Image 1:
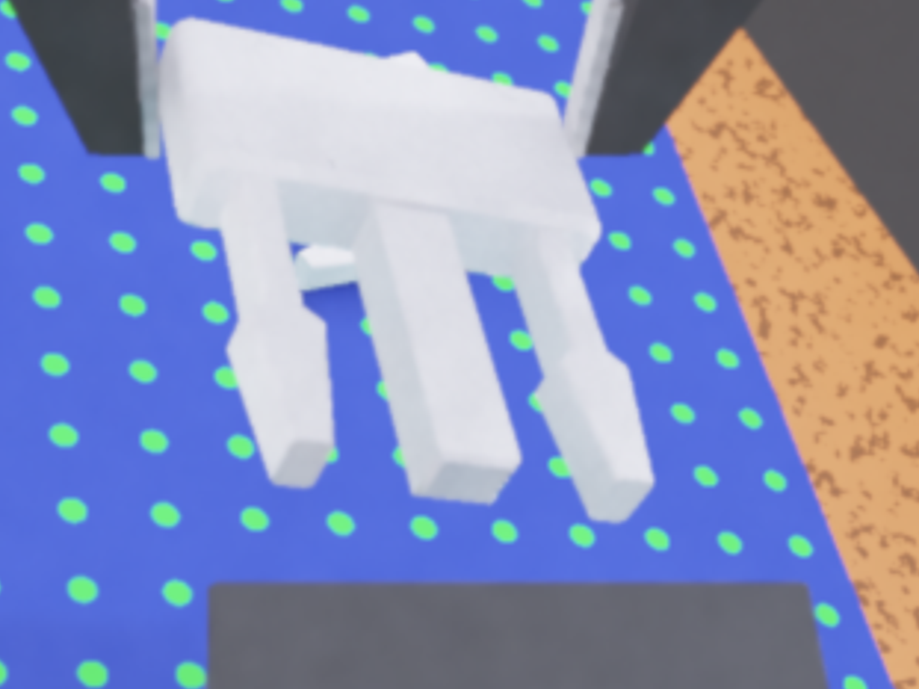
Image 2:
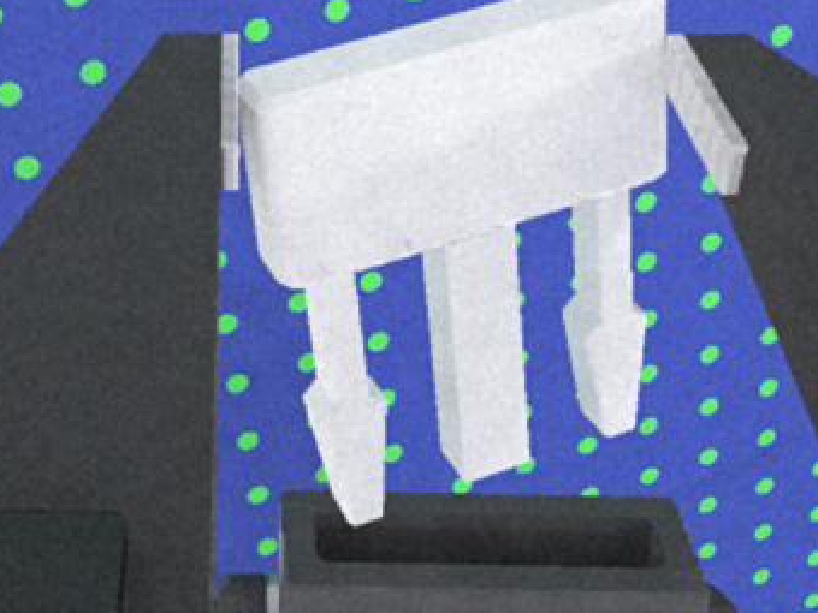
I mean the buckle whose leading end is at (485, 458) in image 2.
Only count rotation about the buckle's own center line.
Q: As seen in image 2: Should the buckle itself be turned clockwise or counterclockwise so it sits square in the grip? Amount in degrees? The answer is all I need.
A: Clockwise, 18.7°
